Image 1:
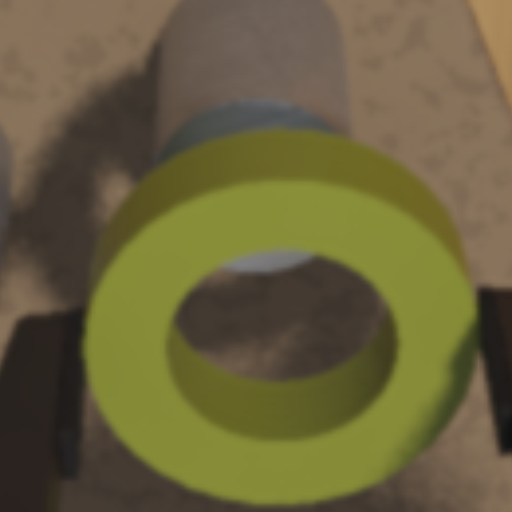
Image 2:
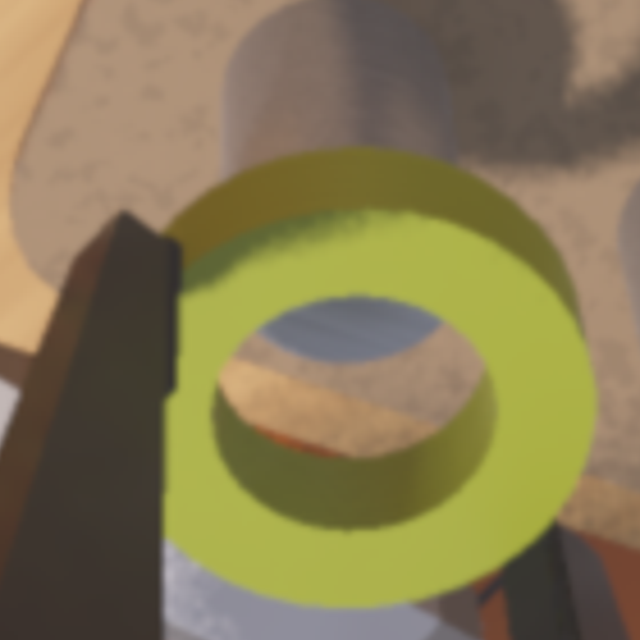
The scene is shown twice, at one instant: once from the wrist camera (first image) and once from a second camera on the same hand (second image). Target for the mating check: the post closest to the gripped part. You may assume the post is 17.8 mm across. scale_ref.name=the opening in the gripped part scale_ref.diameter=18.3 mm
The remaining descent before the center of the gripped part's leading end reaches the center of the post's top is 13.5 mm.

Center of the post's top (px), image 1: (255, 186)
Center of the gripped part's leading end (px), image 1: (279, 290)
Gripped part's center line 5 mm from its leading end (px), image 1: (281, 326)
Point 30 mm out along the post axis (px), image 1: (260, 406)
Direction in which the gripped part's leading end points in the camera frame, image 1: [-0.03, -0.42, 0.91]
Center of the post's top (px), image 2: (347, 260)
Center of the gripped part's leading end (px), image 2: (350, 345)
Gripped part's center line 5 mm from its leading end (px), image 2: (352, 390)
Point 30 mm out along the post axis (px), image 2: (368, 530)
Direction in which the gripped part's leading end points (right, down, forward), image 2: [-0.03, -0.42, 0.91]
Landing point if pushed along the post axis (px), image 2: (341, 234)
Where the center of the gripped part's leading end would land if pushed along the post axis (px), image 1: (276, 198)

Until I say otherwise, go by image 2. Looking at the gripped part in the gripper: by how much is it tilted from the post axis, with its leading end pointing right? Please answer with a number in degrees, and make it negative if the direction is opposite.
1

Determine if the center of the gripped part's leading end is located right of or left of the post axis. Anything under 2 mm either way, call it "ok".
ok

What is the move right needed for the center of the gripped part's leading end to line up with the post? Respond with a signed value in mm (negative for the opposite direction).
0

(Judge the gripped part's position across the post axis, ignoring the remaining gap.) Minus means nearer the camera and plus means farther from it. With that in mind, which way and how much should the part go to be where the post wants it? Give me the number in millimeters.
+2 mm

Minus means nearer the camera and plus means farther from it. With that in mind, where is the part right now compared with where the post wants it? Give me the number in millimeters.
-2 mm

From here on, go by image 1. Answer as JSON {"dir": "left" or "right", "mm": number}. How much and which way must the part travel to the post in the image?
{"dir": "left", "mm": 2}

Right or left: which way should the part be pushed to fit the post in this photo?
It should be pushed to the left.
